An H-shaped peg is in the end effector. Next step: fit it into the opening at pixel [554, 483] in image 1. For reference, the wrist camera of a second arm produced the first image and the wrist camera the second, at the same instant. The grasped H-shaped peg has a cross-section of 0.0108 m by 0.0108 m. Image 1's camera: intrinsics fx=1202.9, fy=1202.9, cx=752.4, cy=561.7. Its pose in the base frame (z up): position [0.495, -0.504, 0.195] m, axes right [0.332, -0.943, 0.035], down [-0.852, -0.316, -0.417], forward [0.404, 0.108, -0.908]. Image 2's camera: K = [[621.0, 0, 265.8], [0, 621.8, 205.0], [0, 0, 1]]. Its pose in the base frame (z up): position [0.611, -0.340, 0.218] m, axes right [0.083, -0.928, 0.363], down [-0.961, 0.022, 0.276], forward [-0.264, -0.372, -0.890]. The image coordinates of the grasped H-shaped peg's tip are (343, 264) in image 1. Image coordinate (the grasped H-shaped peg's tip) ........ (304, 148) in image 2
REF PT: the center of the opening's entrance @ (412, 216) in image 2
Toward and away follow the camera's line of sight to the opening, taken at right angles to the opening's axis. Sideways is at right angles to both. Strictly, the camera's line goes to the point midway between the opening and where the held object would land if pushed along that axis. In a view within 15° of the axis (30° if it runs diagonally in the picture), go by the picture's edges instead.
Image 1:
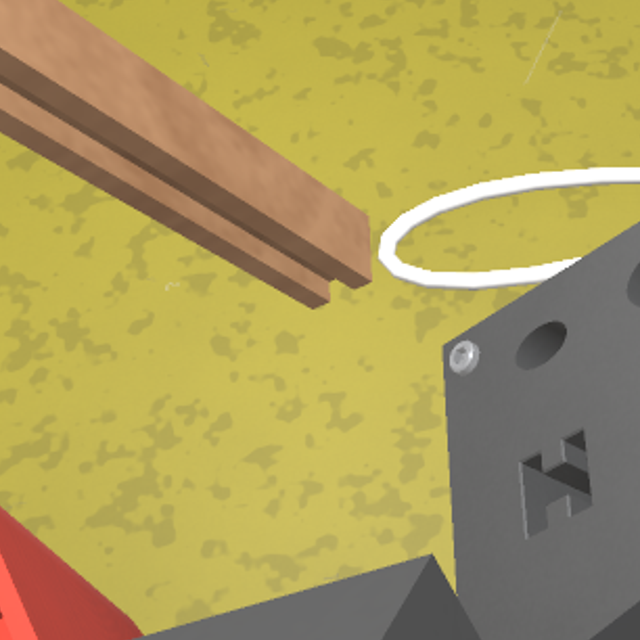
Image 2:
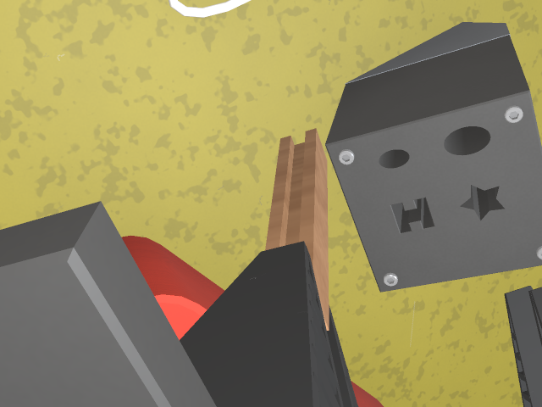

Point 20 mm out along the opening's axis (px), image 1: (434, 429)
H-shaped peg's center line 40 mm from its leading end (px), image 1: (80, 99)
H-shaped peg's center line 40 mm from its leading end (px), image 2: (299, 223)
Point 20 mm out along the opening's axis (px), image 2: (410, 251)
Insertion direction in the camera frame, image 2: [0.22, -0.51, 0.83]
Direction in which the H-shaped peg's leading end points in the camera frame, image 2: [0.08, -0.52, 0.85]
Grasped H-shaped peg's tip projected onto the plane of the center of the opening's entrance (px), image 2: (312, 127)
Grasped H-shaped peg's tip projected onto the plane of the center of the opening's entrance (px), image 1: (429, 311)
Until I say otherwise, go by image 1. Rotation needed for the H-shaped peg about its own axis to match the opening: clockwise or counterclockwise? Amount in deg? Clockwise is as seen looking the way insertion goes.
Counterclockwise, 2.4 degrees
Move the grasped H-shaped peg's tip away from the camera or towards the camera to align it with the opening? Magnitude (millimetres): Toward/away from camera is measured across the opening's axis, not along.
Towards, 42 mm
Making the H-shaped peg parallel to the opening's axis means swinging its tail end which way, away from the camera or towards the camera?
Away
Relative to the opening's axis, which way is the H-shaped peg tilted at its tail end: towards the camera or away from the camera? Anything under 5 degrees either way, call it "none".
Towards
